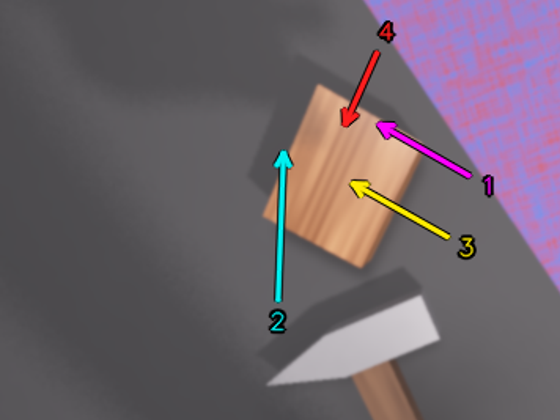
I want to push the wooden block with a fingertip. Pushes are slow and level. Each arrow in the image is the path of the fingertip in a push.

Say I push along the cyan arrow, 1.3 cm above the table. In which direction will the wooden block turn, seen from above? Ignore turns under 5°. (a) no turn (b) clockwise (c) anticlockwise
b
